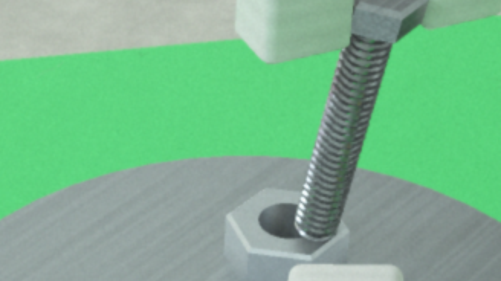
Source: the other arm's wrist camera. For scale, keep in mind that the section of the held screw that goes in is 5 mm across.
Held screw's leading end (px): (315, 225)
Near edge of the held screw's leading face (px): (313, 242)
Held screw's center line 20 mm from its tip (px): (352, 98)
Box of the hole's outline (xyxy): [258, 203, 317, 238]
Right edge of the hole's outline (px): (317, 223)
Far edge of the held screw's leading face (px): (317, 209)
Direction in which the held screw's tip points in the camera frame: [-0.22, 0.67, 0.71]
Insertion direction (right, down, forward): [-0.10, 0.82, 0.57]
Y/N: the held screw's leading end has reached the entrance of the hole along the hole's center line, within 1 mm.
Yes
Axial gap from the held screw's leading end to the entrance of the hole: 0.7 mm
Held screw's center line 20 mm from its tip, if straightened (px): (329, 70)
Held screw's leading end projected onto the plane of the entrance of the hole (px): (315, 230)
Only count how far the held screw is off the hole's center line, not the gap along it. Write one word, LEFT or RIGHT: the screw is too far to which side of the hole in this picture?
RIGHT
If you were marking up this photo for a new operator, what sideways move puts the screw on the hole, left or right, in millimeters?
Left, 3.1 mm
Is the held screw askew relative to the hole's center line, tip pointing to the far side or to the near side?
Far side
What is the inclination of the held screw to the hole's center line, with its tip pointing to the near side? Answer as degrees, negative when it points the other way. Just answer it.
-11
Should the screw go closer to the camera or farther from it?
Farther
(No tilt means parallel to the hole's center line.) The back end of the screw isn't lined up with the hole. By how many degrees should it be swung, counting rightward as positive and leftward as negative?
-7°
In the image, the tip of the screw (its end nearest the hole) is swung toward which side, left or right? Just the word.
left
